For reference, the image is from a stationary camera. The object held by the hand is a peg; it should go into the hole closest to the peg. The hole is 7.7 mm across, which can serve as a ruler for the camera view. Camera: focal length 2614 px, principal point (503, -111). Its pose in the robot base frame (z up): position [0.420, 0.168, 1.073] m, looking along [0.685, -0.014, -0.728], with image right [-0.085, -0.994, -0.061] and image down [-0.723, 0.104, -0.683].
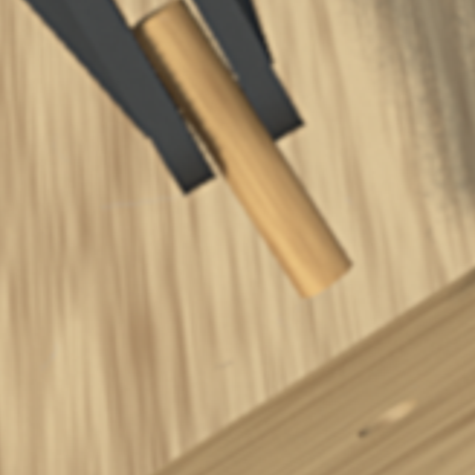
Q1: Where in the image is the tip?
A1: (326, 280)
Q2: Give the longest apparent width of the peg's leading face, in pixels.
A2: 63 px
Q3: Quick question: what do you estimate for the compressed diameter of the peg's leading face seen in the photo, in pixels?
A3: 13 px
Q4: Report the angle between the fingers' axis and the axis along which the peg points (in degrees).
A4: 7 deg
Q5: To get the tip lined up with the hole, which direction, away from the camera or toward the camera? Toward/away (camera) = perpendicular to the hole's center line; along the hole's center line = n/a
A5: toward
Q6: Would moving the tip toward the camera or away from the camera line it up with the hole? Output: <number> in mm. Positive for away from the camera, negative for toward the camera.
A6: -15
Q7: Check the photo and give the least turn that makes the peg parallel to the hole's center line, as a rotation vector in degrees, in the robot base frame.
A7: [0, 5, -3]
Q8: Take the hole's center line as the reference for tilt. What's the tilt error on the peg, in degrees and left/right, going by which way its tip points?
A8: 3° right
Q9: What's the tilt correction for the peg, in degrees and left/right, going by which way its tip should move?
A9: 3° left
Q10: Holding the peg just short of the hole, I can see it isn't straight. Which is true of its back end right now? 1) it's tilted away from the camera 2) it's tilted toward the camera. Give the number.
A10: 2
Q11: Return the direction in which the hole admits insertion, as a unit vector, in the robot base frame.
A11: [-0.65, -0.39, -0.65]
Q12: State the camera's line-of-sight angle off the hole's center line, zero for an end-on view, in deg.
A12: 79 deg
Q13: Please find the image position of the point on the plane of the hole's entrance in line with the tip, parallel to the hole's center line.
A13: (388, 390)
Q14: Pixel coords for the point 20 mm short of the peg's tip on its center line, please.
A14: (236, 138)
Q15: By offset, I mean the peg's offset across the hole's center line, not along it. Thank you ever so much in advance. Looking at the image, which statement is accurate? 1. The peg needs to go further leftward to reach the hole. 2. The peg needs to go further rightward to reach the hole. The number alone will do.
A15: 1
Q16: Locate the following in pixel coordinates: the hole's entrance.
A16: (387, 418)
